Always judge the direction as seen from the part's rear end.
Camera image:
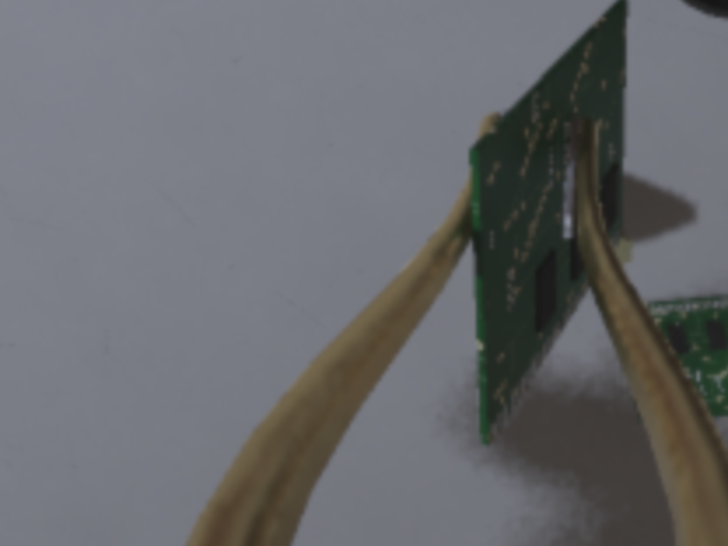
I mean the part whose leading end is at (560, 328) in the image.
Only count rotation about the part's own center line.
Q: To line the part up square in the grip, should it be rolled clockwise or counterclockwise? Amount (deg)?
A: 25° counterclockwise

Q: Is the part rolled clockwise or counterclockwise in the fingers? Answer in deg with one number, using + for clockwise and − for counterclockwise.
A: 25
